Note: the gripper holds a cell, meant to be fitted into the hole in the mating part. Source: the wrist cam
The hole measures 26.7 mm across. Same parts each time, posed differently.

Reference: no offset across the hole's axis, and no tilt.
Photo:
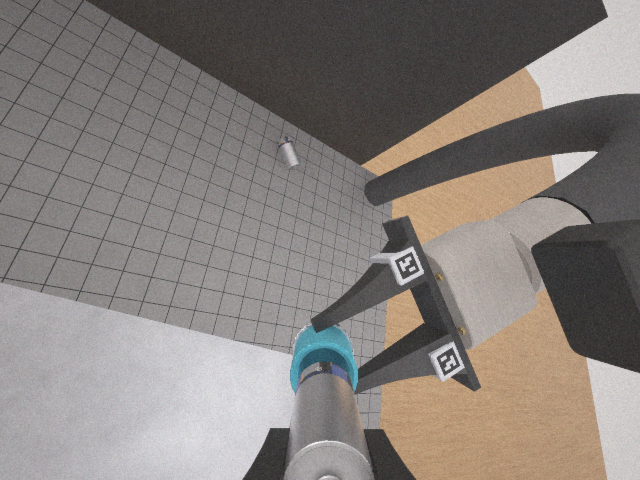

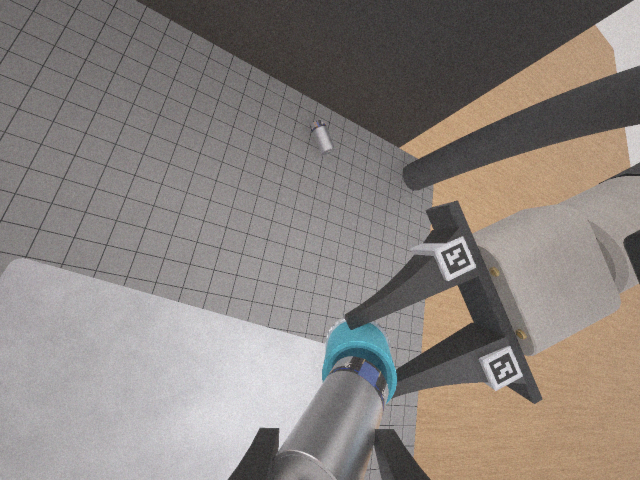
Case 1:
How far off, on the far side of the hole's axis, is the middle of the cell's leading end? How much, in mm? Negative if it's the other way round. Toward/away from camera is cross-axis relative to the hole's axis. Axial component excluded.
-0.2
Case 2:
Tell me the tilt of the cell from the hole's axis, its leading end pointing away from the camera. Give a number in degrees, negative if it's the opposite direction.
-6
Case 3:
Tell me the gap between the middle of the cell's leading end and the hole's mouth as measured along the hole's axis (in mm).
4.9 mm

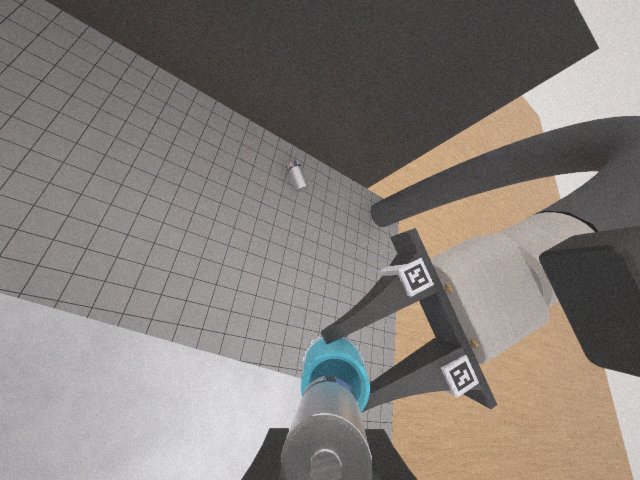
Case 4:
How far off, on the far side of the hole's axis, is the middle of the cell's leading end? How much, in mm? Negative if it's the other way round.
3.3
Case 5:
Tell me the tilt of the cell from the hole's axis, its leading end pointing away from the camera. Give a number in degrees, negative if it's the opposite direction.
10
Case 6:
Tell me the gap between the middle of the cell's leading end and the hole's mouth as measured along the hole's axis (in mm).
11.4 mm

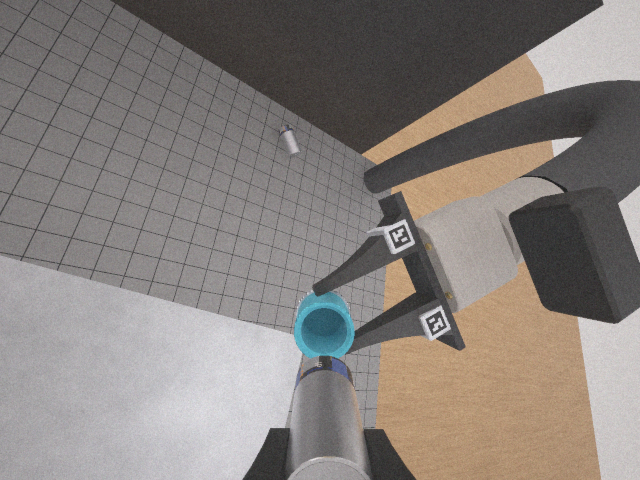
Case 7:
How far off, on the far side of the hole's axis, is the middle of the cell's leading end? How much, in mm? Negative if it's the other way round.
11.5
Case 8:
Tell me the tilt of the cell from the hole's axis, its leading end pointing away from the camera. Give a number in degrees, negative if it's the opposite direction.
-6
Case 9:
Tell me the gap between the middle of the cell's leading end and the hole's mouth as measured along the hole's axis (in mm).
30.2 mm

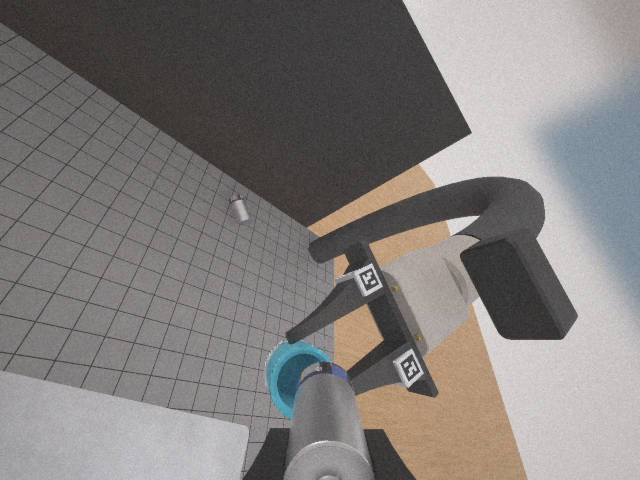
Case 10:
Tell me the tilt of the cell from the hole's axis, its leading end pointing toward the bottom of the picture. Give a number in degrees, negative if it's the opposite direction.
-15
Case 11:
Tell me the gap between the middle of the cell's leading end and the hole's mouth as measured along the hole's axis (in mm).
15.1 mm

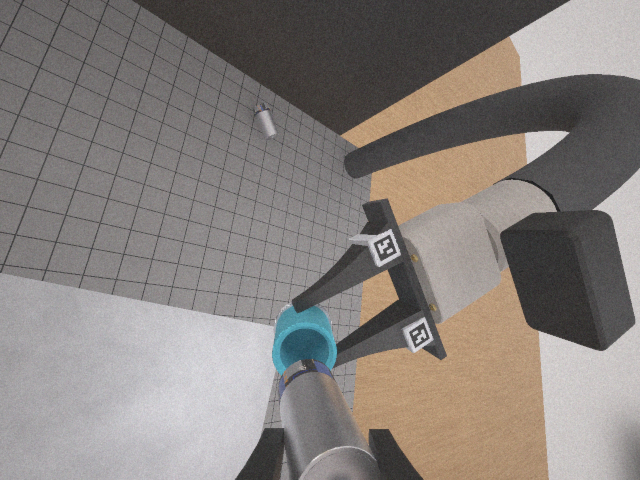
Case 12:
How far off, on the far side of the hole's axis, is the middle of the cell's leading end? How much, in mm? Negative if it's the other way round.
3.8
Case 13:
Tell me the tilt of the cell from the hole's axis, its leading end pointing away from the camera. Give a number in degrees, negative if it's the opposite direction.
2
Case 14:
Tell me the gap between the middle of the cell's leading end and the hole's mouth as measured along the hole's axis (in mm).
21.1 mm

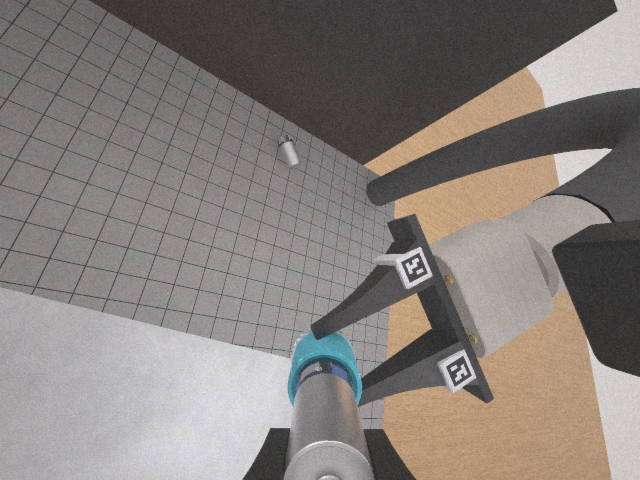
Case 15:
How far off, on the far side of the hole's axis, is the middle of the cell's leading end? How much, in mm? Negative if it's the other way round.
0.0
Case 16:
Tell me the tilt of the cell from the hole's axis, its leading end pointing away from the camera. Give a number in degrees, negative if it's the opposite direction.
0
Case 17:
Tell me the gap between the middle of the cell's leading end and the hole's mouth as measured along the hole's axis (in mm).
1.4 mm

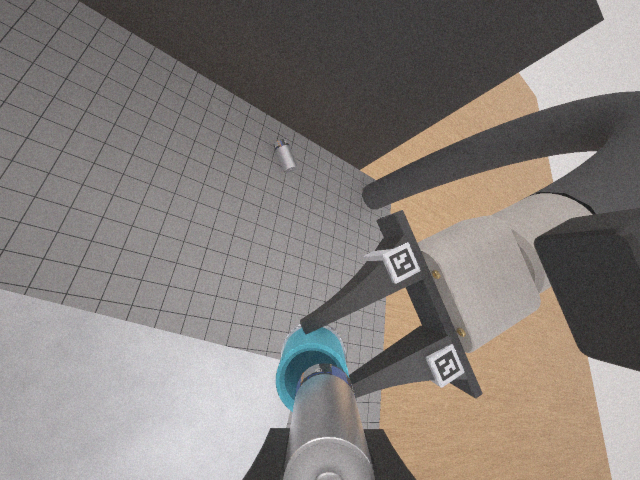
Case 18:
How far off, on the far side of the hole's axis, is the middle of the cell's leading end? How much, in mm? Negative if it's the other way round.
3.9
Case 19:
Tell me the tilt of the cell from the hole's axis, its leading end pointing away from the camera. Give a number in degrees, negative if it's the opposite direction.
0
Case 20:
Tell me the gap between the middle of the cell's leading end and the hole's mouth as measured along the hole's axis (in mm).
1.8 mm
